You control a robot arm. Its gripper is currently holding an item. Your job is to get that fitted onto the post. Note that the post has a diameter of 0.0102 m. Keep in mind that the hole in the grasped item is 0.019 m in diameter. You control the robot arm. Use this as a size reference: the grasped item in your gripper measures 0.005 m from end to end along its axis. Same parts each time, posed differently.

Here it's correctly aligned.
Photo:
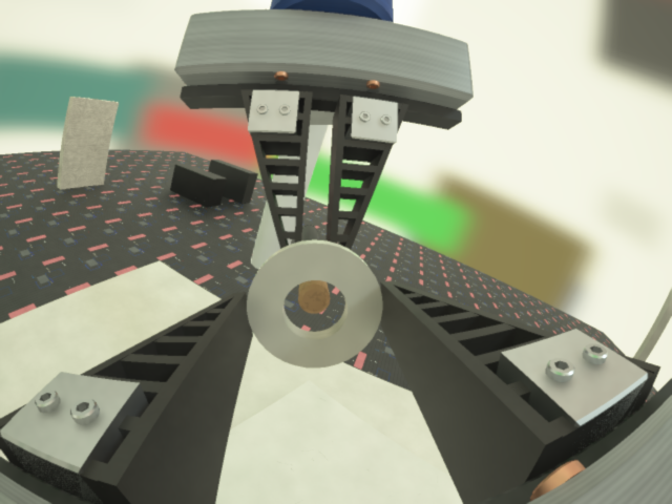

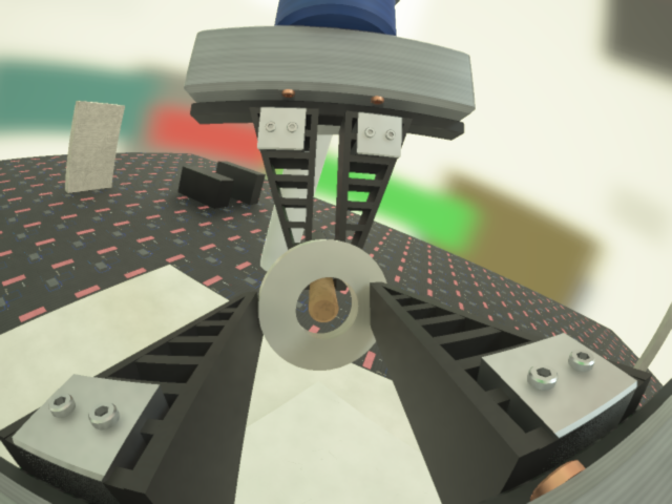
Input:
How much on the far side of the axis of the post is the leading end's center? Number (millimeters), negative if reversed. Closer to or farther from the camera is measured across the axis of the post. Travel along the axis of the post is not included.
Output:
-5.3
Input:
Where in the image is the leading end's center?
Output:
[323, 304]

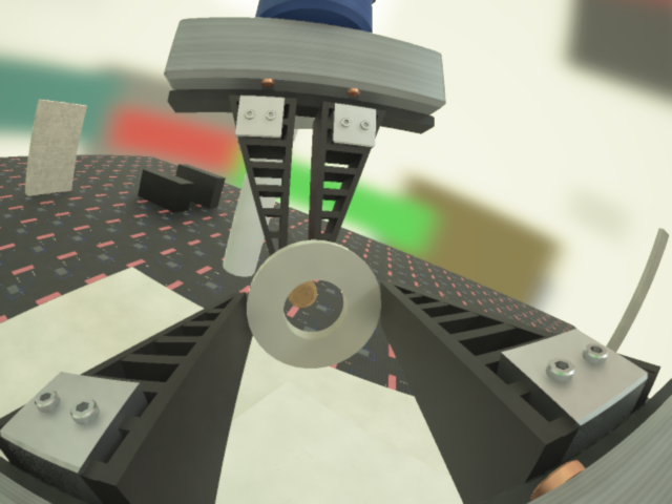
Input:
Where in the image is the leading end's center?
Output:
[313, 304]

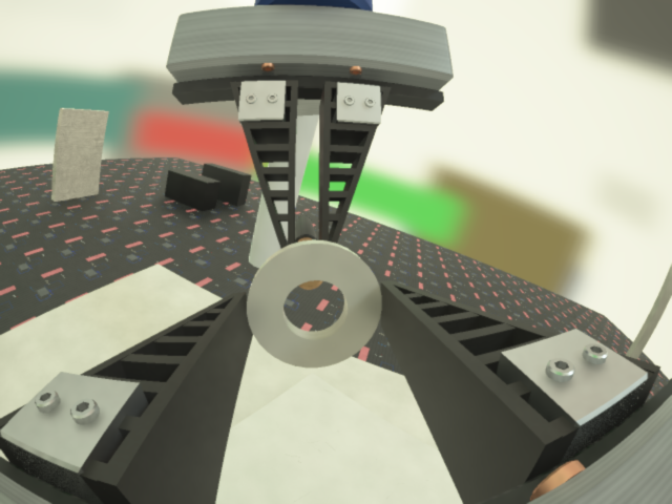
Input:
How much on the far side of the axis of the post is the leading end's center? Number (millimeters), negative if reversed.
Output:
+6.6
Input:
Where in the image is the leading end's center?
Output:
[314, 304]

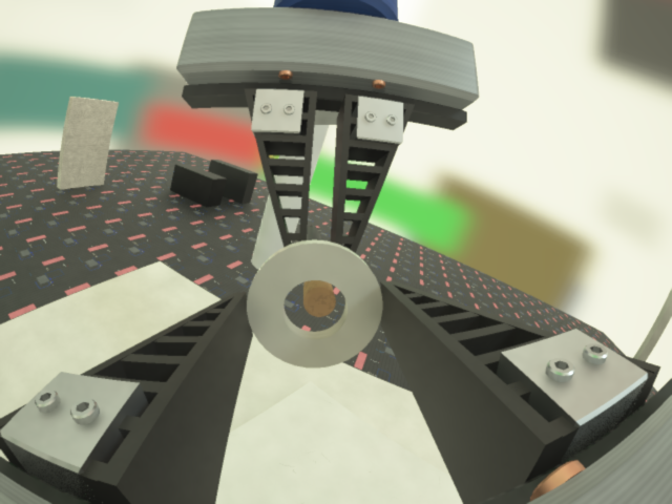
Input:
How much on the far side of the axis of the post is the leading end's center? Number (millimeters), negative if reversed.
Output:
-0.5
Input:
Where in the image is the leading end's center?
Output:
[314, 304]

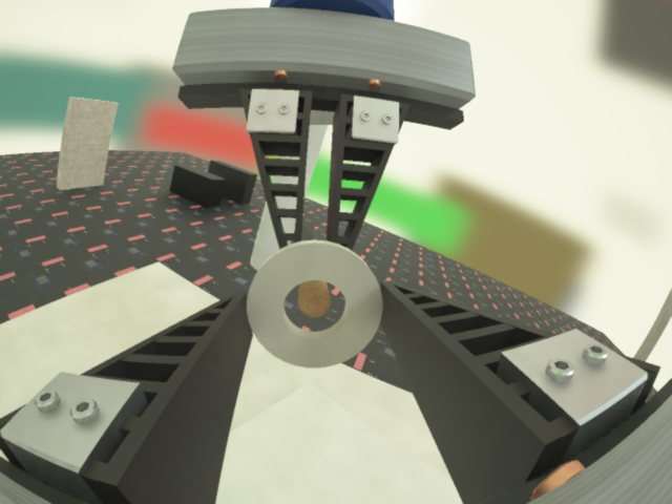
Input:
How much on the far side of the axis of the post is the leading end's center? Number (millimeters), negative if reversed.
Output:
-0.3
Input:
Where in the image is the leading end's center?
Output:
[314, 304]

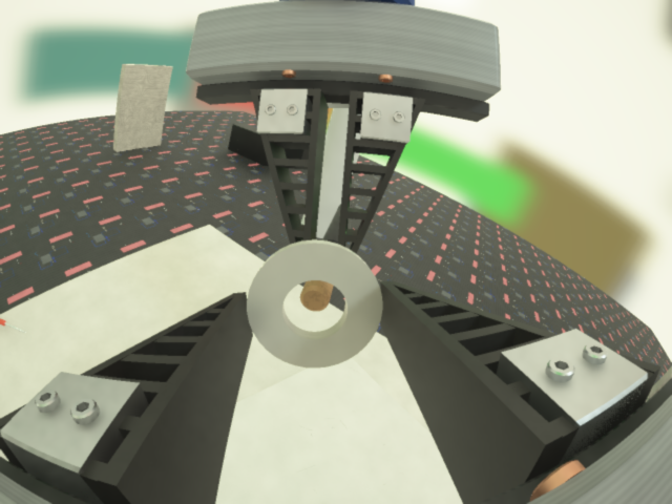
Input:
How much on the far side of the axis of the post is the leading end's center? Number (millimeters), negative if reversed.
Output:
-3.9
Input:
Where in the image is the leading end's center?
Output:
[314, 304]

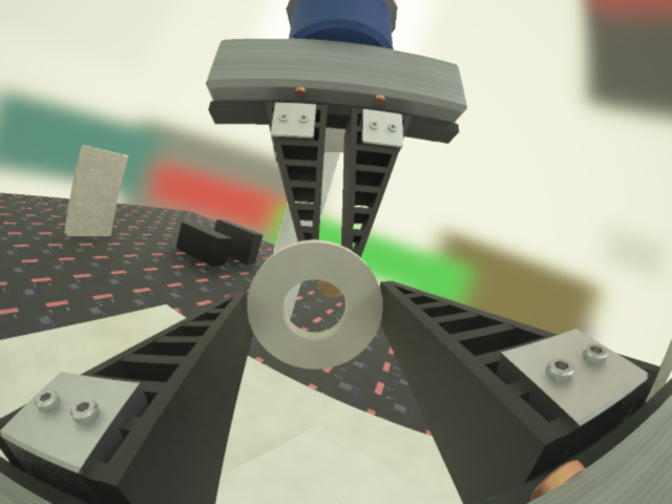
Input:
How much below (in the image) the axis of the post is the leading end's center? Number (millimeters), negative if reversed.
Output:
+6.5
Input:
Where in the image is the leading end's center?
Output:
[314, 304]
